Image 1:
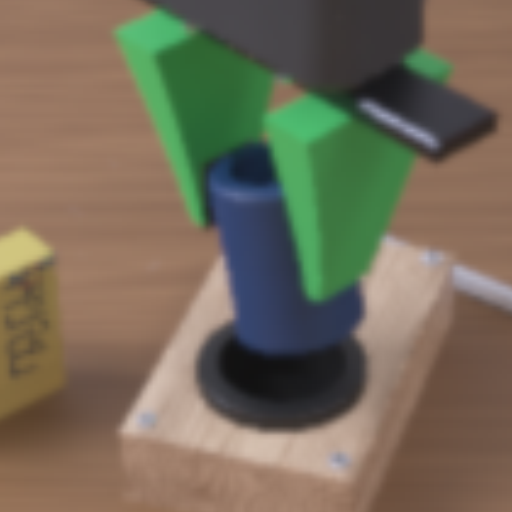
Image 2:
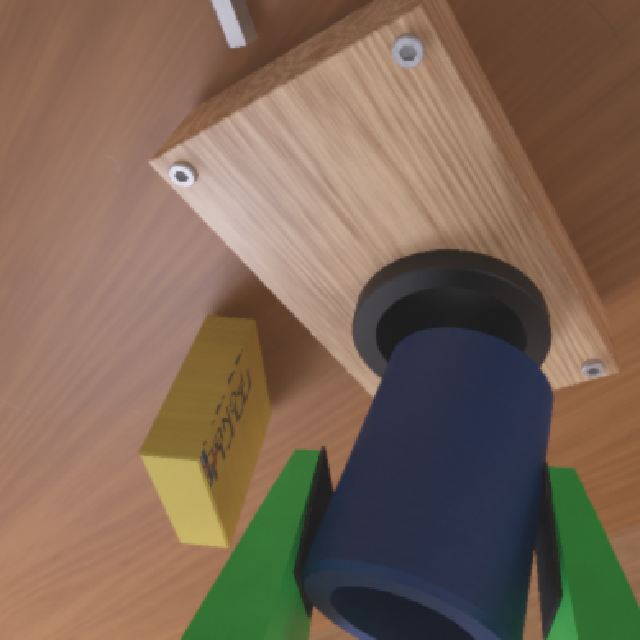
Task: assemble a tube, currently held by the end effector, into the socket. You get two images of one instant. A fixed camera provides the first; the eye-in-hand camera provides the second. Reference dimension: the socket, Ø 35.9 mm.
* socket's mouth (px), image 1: (281, 360)
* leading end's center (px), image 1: (301, 319)
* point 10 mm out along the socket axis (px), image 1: (281, 331)
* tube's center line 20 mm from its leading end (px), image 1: (290, 253)
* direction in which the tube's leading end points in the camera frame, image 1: [0.20, 0.85, 0.48]
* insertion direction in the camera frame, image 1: [0.07, 0.77, 0.63]
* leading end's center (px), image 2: (468, 386)
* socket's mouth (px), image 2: (450, 341)
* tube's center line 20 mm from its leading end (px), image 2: (445, 471)
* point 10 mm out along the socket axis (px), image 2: (448, 375)
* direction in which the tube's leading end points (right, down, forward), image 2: [0.30, -0.60, 0.74]
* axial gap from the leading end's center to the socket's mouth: 15.0 mm
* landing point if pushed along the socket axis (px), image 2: (468, 333)
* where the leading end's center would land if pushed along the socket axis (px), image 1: (300, 362)
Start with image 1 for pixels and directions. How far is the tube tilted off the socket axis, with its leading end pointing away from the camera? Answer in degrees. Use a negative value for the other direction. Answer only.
-9
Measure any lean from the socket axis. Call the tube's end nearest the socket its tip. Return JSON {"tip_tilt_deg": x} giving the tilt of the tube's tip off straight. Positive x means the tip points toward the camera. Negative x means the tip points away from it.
{"tip_tilt_deg": 9}
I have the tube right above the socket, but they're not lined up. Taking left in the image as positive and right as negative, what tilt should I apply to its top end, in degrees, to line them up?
-9°
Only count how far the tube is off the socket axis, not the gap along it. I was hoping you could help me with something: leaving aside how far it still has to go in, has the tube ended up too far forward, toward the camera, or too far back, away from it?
forward
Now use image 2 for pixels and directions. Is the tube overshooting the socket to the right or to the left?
right
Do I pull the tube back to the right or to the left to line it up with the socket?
left
